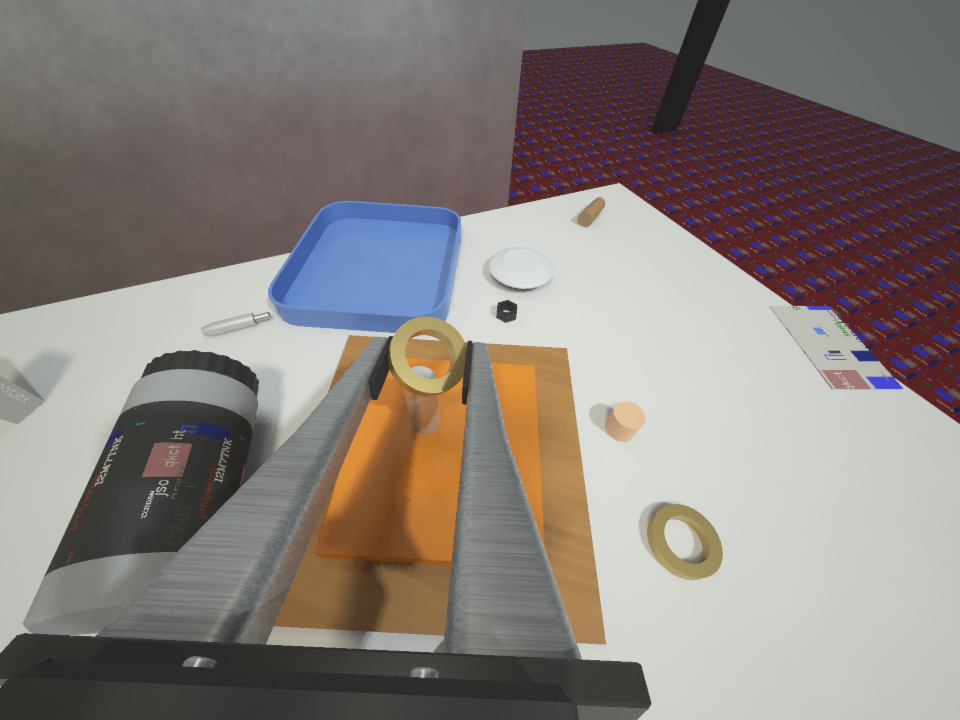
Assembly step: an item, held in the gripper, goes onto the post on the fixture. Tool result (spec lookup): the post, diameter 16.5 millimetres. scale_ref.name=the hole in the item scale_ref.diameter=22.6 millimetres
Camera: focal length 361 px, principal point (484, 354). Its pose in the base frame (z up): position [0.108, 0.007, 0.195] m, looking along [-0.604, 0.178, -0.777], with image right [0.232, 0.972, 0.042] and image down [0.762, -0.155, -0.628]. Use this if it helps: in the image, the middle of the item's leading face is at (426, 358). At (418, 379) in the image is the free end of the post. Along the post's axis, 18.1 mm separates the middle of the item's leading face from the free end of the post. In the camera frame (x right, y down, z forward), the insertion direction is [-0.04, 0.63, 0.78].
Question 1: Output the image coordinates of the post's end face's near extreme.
(420, 393)
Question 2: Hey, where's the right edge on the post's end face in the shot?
(435, 376)
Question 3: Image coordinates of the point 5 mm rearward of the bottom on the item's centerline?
(429, 355)
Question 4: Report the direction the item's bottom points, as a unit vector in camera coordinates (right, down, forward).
[-0.40, 0.30, 0.86]
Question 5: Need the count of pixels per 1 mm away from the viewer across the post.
1.7
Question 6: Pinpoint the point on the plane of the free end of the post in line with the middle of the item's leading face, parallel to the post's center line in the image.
(429, 381)
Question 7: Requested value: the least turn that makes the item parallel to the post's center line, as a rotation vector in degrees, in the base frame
[17, -23, 0]
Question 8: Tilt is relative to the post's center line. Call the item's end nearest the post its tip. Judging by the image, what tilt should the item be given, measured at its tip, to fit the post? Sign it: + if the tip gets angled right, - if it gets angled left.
17°
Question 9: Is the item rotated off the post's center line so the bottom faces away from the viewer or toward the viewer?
away
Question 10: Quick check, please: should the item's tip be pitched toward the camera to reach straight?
Yes
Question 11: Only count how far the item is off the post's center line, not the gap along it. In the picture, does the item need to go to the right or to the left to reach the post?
It needs to go to the left.
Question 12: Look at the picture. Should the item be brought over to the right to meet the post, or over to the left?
left
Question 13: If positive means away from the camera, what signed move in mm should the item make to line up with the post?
+2 mm
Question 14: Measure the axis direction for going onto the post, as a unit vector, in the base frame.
[0.00, 0.00, -1.00]
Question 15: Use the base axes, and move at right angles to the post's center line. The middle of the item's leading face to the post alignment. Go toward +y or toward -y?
-y
